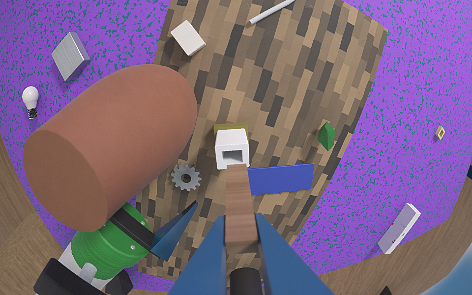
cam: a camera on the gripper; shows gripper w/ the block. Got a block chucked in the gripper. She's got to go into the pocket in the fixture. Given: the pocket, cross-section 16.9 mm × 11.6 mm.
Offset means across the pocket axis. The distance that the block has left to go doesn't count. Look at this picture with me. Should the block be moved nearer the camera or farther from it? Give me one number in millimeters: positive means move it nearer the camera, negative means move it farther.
+2 mm
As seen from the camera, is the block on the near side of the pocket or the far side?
far
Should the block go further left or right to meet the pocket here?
left
